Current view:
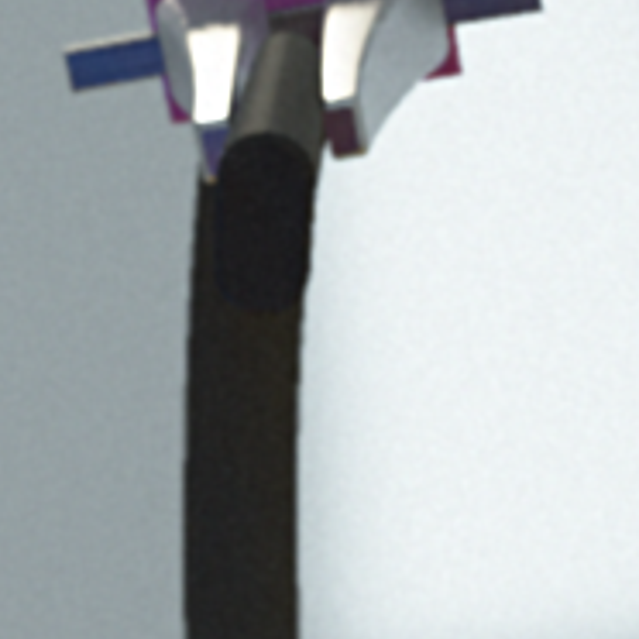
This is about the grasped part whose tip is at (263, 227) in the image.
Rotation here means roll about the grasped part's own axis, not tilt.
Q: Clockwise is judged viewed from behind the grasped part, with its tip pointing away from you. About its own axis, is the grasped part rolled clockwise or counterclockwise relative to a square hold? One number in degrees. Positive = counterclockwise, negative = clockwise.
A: 13
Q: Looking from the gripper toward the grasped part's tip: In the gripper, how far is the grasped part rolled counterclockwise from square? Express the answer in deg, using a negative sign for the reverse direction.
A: 13
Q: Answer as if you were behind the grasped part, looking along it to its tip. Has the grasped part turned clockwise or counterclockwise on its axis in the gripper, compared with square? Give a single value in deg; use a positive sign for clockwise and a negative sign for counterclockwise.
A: -13
